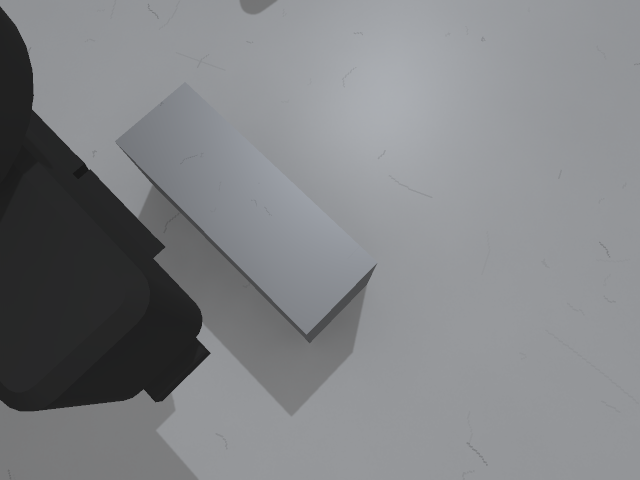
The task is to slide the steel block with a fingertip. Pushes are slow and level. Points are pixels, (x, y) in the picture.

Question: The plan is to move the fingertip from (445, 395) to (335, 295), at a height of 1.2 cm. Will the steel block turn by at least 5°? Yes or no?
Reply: No
